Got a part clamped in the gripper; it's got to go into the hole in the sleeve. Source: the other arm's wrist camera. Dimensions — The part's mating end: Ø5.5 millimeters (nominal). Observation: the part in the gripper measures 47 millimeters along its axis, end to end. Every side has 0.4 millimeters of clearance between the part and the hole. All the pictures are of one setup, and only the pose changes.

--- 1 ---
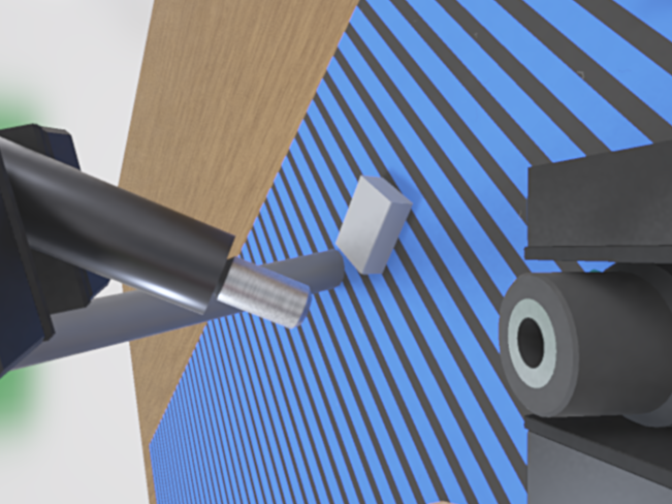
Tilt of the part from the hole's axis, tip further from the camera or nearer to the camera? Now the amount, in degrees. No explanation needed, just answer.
8° further
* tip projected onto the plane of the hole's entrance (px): (530, 306)
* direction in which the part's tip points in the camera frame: [0.91, 0.38, 0.15]

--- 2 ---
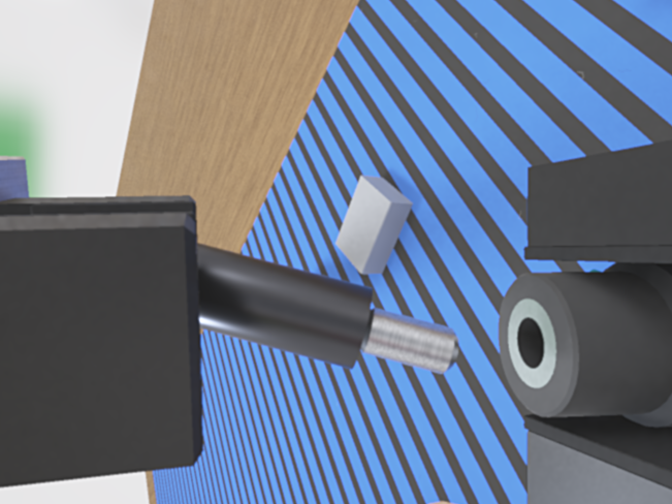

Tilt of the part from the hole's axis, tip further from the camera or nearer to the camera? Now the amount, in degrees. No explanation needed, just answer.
5° nearer

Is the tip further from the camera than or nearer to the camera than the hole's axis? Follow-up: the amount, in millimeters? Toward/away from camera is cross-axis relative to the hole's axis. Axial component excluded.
2.2 mm nearer
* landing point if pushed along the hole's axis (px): (541, 350)
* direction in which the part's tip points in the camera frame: [0.97, 0.25, -0.06]

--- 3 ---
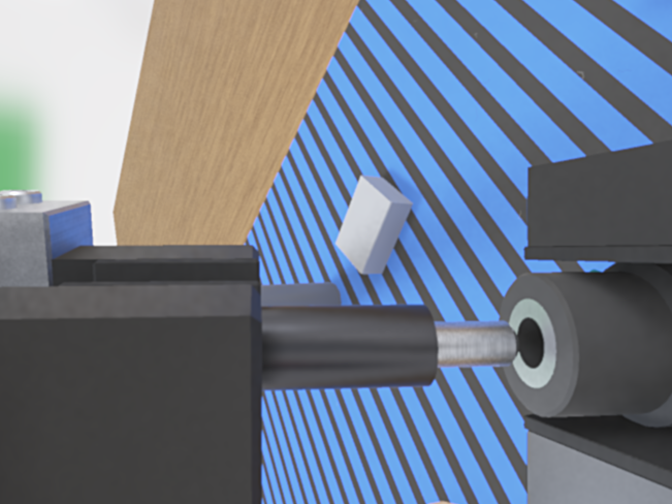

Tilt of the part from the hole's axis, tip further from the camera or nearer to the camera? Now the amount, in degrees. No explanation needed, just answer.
0°

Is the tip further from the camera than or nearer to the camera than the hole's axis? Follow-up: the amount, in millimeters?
0.0 mm
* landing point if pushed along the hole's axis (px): (530, 342)
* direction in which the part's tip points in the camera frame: [1.00, 0.00, 0.08]

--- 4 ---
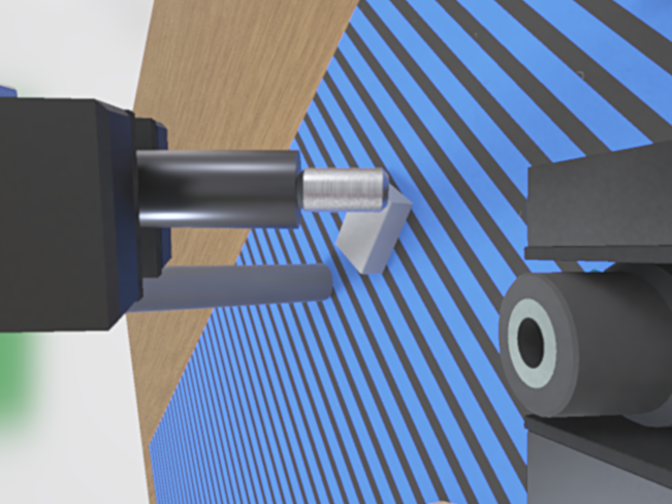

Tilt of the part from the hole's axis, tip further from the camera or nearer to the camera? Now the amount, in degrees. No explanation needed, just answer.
10° nearer

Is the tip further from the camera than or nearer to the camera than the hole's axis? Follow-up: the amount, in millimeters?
0.7 mm further
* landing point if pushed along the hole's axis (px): (524, 191)
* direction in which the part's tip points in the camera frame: [1.00, 0.02, -0.10]

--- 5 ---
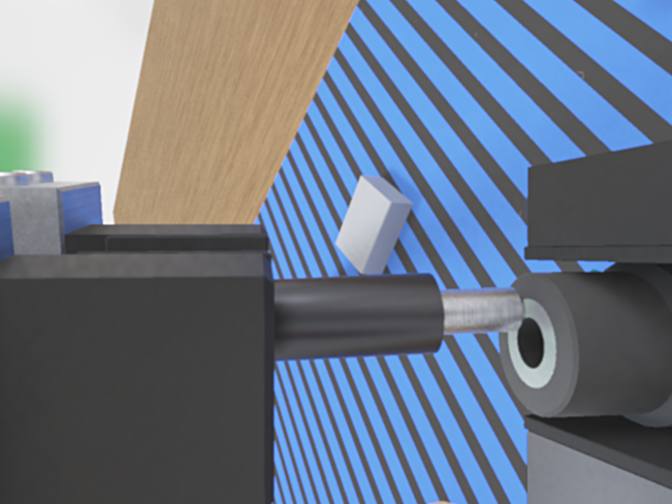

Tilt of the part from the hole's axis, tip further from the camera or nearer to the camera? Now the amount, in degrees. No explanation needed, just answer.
2° nearer
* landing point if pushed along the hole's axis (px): (529, 308)
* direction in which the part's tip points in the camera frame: [1.00, -0.04, 0.05]

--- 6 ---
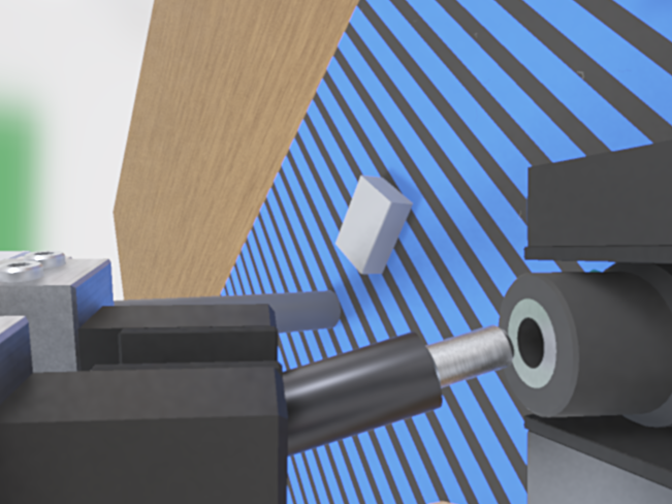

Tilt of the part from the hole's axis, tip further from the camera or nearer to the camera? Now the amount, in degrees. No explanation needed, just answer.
4° nearer

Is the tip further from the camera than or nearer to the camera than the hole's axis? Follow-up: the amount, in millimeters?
2.3 mm further
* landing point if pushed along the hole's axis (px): (520, 343)
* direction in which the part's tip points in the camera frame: [0.96, -0.28, 0.06]
